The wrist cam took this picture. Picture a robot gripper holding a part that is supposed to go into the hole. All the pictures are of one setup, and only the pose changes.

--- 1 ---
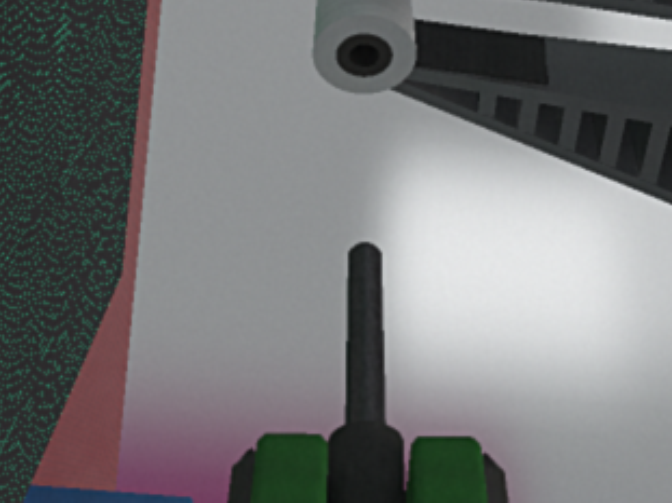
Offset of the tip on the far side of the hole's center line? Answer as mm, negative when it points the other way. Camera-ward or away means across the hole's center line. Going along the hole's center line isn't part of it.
0

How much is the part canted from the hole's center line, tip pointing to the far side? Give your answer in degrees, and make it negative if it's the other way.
0.0

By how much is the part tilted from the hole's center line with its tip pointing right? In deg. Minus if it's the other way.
0.0
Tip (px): (364, 249)
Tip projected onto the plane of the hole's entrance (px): (364, 55)

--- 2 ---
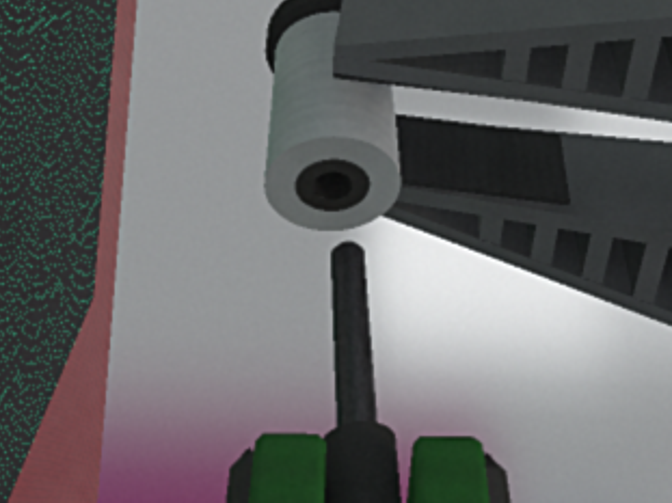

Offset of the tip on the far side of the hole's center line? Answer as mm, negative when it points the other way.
7

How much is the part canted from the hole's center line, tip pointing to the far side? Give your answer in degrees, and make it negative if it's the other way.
-0.4

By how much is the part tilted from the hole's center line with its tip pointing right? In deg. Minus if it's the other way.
-2.2
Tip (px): (347, 248)
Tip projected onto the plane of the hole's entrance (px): (346, 227)

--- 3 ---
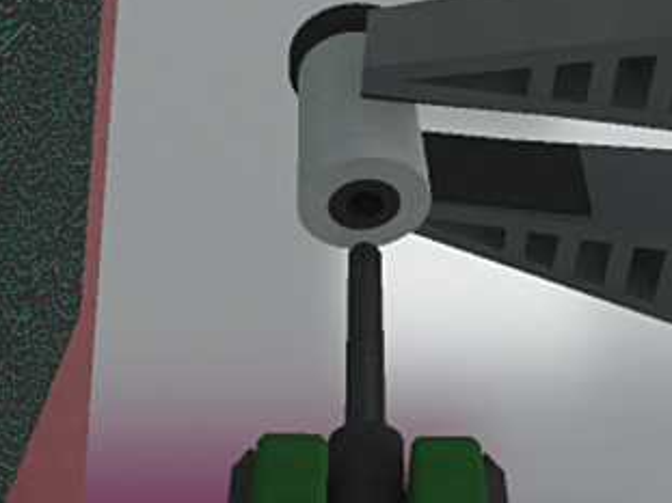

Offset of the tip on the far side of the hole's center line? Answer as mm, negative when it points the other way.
4

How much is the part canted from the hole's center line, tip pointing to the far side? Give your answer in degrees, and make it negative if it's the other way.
0.3

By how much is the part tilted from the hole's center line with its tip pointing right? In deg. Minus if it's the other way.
3.8
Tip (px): (364, 249)
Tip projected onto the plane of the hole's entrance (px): (363, 228)

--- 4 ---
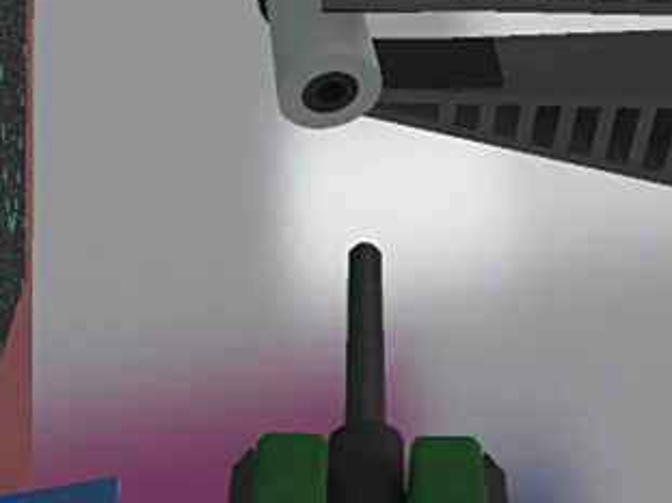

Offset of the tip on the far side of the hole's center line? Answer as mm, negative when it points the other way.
-5

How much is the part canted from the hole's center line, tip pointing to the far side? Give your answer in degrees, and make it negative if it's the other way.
4.5

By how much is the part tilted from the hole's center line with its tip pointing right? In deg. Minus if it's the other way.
10.7
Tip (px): (364, 249)
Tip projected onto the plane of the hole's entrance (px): (330, 68)

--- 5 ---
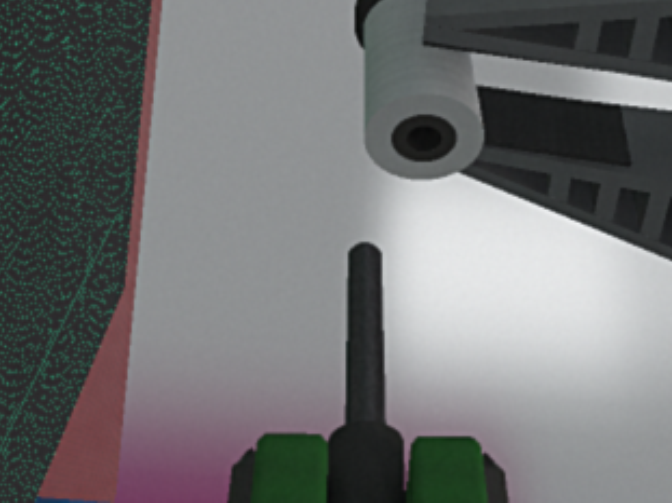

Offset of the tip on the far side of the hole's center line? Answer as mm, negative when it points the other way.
2

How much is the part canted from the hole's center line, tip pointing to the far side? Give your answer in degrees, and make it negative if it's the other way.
0.0

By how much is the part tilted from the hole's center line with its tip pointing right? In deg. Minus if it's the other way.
0.0
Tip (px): (364, 249)
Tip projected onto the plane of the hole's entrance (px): (364, 149)

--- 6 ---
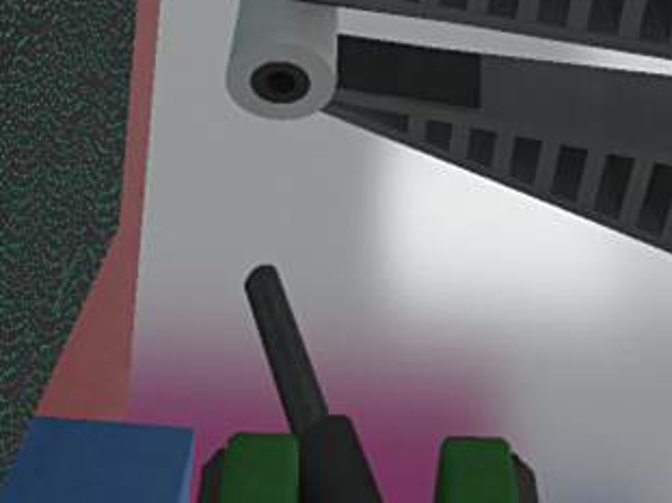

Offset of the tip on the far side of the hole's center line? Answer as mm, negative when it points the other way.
2

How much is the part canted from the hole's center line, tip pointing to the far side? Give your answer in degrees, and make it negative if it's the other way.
10.6

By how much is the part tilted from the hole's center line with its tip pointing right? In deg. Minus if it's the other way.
-24.2
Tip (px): (259, 274)
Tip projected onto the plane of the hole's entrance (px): (280, 90)

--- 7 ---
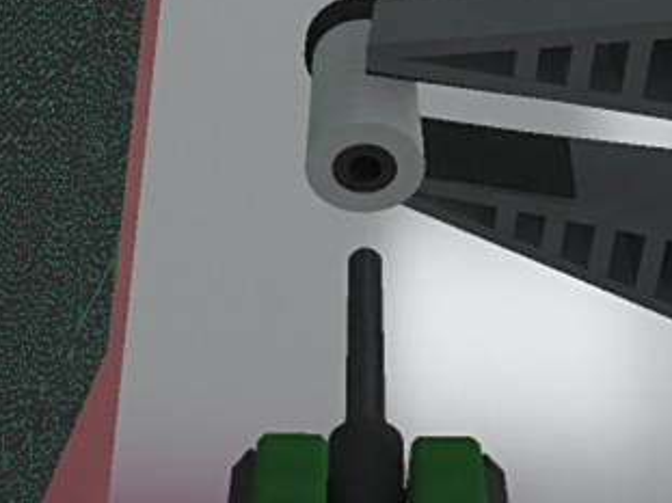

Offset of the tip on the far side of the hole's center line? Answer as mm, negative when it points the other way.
0

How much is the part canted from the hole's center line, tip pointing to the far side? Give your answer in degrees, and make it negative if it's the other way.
0.1

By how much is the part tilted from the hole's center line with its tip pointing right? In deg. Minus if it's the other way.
0.1
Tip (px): (365, 255)
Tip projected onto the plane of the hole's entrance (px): (364, 168)

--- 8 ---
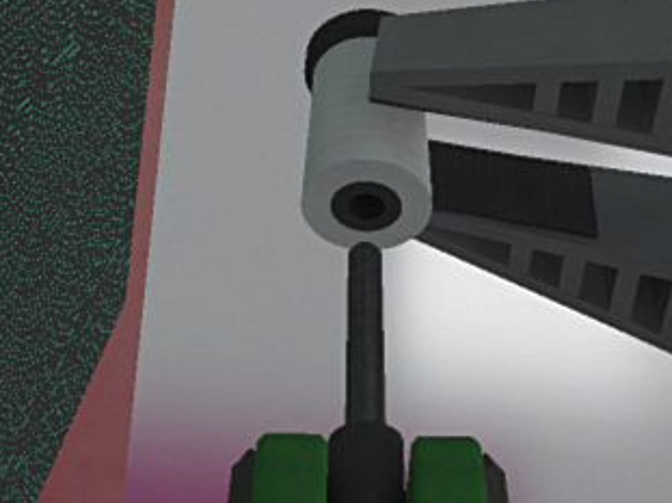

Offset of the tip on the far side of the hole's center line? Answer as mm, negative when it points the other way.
2

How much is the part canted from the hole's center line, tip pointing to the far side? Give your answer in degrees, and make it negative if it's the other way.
-0.6

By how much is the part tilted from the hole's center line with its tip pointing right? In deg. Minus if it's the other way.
-1.3
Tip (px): (364, 249)
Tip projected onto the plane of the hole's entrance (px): (365, 218)
